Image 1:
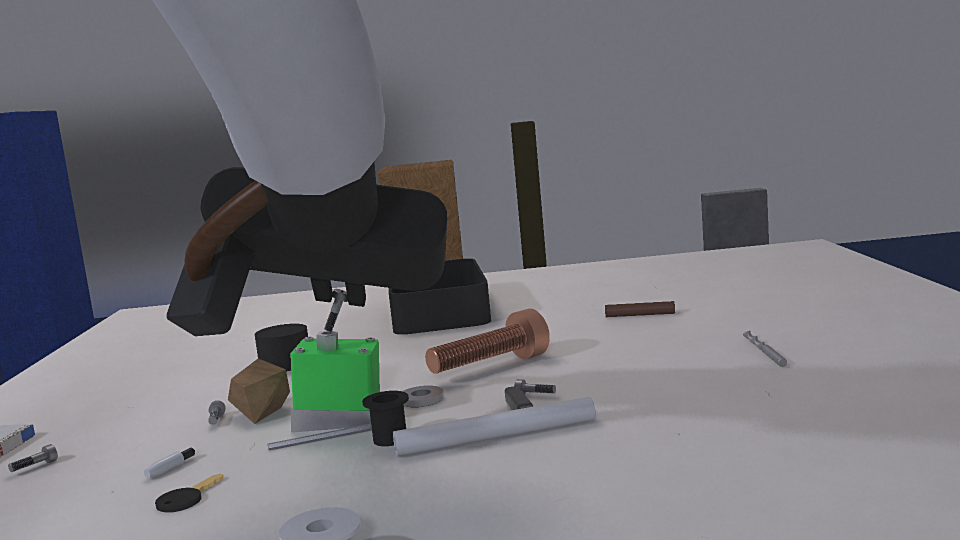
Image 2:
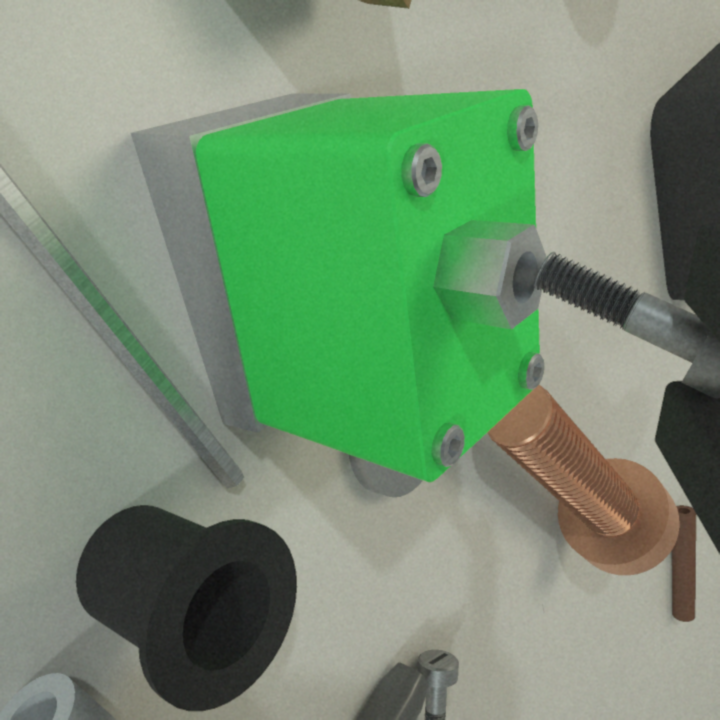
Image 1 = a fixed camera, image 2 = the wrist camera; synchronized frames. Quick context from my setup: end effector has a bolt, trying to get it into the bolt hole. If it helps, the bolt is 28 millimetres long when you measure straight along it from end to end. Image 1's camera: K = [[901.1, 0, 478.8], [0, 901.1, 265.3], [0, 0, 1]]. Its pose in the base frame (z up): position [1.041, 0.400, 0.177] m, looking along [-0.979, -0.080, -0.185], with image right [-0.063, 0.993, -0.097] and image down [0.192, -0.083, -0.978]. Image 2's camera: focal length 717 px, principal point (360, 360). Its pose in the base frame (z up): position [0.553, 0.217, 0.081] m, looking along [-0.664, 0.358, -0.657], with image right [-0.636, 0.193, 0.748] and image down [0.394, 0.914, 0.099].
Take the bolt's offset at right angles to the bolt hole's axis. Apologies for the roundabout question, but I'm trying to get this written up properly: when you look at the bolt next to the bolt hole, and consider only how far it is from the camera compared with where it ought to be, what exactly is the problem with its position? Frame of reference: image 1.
It's too far from the camera
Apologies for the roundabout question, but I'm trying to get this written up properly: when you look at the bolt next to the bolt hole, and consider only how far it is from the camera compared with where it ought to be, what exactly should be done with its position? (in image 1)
Move it closer to the camera
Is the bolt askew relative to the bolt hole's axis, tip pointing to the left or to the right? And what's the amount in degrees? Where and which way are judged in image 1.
left, 21 degrees
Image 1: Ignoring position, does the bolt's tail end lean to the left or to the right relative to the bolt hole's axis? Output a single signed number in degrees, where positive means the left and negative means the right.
-21
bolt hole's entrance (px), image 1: (327, 333)
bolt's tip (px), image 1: (327, 330)
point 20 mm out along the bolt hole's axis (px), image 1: (326, 304)
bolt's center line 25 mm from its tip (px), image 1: (340, 295)
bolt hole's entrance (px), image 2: (525, 277)
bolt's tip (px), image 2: (543, 269)
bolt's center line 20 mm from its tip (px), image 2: (680, 332)
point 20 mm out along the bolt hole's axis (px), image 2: (673, 296)
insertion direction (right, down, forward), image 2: [-0.76, -0.18, 0.62]
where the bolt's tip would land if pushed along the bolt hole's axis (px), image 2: (536, 268)
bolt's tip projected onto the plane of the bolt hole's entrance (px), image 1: (327, 331)
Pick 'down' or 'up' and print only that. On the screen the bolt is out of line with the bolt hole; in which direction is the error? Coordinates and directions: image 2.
up
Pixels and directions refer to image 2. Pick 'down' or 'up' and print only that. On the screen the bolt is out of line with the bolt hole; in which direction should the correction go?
down
